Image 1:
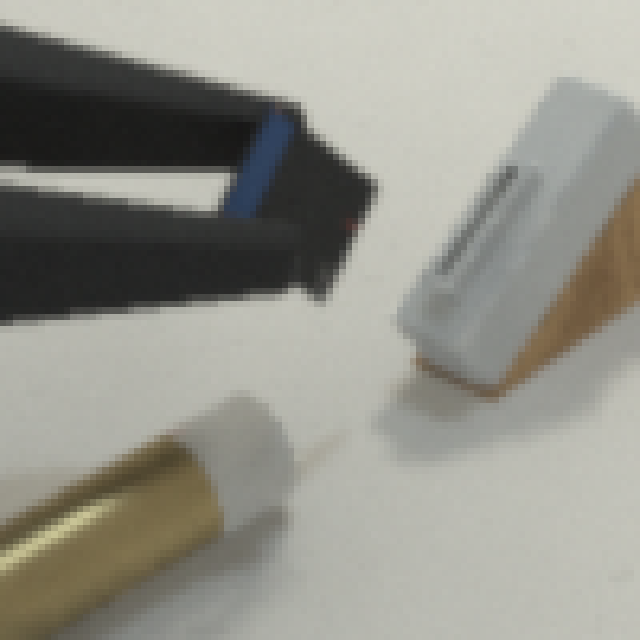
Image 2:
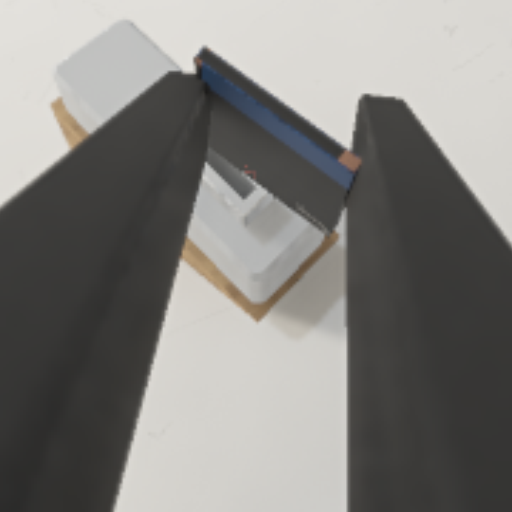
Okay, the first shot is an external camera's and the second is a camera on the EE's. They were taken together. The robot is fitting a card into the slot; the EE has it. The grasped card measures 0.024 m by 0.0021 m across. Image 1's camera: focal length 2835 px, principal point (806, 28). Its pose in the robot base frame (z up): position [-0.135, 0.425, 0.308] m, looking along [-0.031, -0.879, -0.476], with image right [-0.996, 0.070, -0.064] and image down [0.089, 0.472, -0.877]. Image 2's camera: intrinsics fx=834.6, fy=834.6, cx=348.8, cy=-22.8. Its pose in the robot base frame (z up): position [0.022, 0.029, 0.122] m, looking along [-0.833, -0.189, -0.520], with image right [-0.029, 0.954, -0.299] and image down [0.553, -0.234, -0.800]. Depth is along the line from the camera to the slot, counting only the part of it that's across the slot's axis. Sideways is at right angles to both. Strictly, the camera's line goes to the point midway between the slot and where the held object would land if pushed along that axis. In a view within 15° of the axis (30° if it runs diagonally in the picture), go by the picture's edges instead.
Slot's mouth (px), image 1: (477, 221)
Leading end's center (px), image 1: (349, 244)
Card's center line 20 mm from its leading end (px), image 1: (283, 194)
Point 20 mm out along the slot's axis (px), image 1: (427, 165)
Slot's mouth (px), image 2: (203, 148)
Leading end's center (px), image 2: (268, 184)
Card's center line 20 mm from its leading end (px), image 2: (273, 140)
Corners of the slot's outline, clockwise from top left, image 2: (152, 110), (165, 99), (257, 188), (244, 200)
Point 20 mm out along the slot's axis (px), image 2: (195, 96)
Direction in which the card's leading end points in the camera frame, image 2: [-0.11, 0.50, 0.86]
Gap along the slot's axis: 21.9 mm
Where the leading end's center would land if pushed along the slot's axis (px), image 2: (269, 233)
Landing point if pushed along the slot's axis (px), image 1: (407, 303)

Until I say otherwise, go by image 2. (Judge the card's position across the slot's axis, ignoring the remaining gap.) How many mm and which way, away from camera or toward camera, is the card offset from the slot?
17.5 mm toward the camera.

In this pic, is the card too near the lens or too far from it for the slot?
Too near

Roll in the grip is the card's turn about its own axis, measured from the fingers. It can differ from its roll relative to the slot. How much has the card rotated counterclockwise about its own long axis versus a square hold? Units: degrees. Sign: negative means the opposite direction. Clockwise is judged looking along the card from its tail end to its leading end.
-31

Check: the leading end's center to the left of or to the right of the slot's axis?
Right

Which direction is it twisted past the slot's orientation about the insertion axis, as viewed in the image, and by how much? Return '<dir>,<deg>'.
counterclockwise,8

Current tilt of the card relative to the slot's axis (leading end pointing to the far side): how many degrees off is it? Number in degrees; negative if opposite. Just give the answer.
7

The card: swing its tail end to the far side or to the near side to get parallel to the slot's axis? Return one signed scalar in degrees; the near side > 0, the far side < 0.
-7

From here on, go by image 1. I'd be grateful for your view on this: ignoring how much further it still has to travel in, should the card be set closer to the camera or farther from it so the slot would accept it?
farther

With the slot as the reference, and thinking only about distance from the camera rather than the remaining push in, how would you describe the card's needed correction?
Further from the camera
